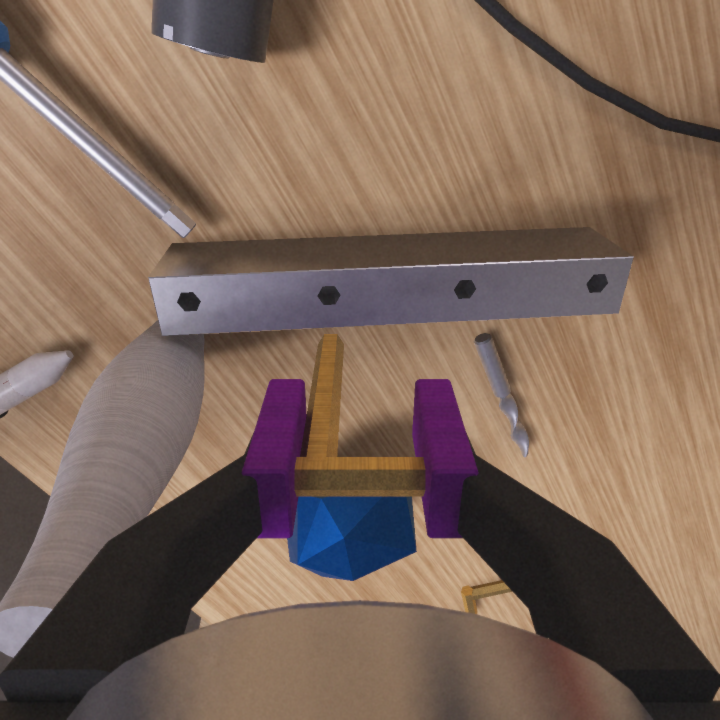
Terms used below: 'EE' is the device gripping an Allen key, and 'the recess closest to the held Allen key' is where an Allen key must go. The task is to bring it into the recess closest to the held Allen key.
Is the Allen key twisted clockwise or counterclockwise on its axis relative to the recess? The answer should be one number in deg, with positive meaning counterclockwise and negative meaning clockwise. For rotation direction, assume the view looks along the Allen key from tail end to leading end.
-1
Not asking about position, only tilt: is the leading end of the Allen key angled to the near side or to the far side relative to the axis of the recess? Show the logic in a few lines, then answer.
If it were straight, the Allen key would be seen about 29° from end-on
It's seen about 26° from end-on
Its tail end leans 29 - 26 = 3° to the near side, so its leading end points to the far side
So: Far side
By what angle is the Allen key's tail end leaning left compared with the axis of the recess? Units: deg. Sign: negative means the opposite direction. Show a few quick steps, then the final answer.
Leading end at (331, 343)
50 mm back along its center line: (319, 448)
If it were straight, that would be at (337, 459)
The difference has a component of 17.5 px left
At about 4.81 px/mm, that's 17.5 / 4.81 = 3.6 mm
Its tail end leans asin(3.6 / 50) = 4° that way, so its leading end points right
So: 4
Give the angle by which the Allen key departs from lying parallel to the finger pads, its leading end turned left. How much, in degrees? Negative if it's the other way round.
0
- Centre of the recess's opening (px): (328, 295)
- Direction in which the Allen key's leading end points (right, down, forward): [0.00, -0.46, 0.89]
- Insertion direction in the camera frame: [-0.07, -0.51, 0.86]
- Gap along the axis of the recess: 34.1 mm
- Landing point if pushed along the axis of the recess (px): (328, 295)
